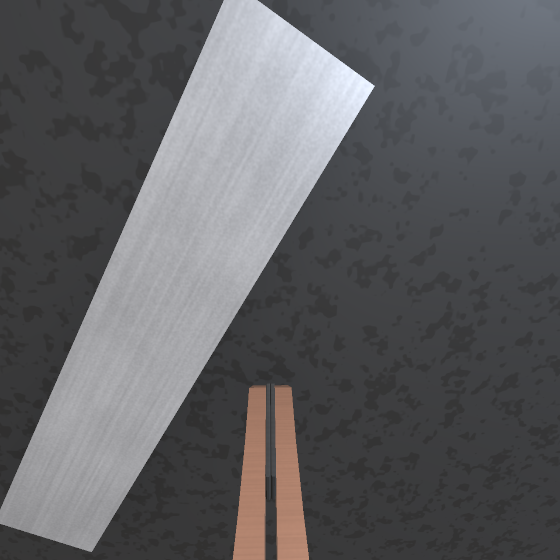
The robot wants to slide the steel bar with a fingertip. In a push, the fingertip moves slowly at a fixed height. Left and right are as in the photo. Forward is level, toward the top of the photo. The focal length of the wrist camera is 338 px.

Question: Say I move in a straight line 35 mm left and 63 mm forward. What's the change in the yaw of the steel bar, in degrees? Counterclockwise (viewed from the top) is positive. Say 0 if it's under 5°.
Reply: 26
